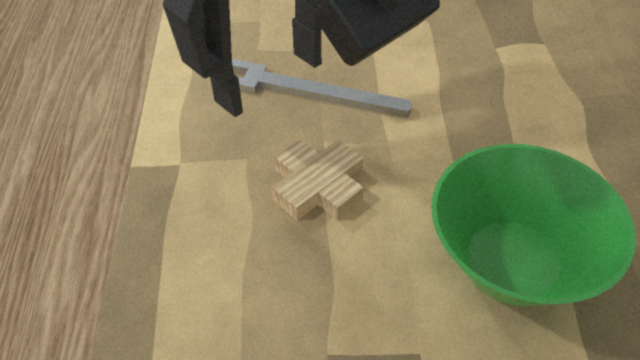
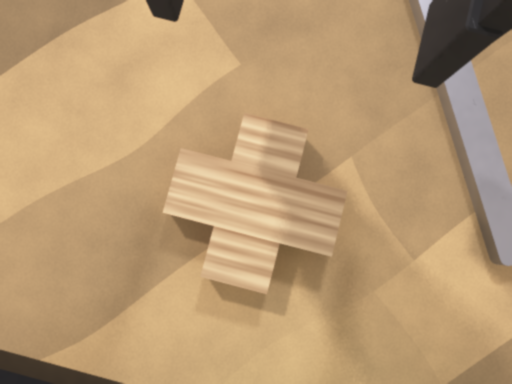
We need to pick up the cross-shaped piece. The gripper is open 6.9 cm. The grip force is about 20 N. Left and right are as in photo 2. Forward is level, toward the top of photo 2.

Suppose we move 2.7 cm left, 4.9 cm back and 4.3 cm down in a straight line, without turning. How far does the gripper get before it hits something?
All the way
